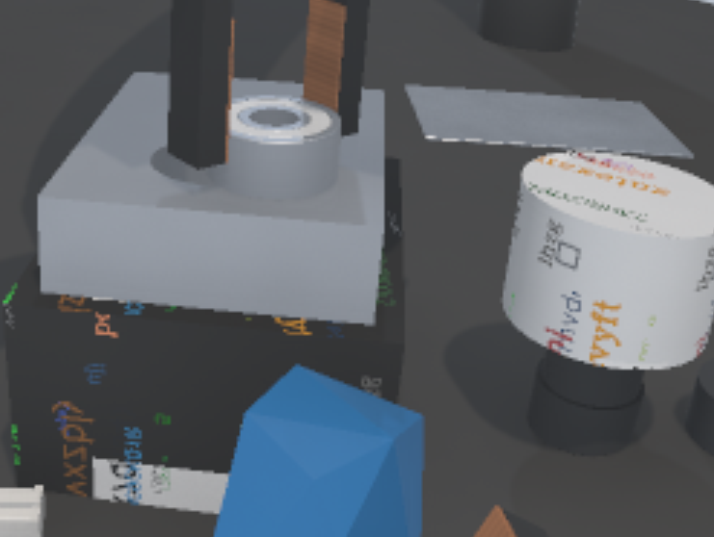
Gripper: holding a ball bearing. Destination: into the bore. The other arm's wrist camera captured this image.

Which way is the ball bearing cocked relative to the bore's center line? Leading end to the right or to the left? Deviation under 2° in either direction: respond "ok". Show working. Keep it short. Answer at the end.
Leading end at x=272, y=171
10 mm back along its center line: x=273, y=129
If it were straight, that would be at x=274, y=128
The difference has a component of 0.7 px to the left
At about 4.62 px/mm, that's 0.7 / 4.62 = 0.2 mm
Its rear end leans asin(0.2 / 10) = 1° that way, so its leading end points to the right
So: ok
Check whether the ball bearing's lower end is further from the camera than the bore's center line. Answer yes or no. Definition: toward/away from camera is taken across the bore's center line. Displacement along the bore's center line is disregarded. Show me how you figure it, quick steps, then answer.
Leading end at x=272, y=171, bore at x=216, y=161
Gap along the axis ≈ 0.7 mm
Pushed straight in, it lands at x=272, y=174
Its miss has a component of 10.8 px nearer to the camera
Scale that way ≈ 1.61 px/mm
Offset = 10.8 / 1.61 = 6.7 mm
So: no
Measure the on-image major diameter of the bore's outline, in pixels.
132
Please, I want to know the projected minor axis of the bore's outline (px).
47
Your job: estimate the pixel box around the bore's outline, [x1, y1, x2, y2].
[150, 139, 281, 185]
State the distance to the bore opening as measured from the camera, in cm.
24.4 cm
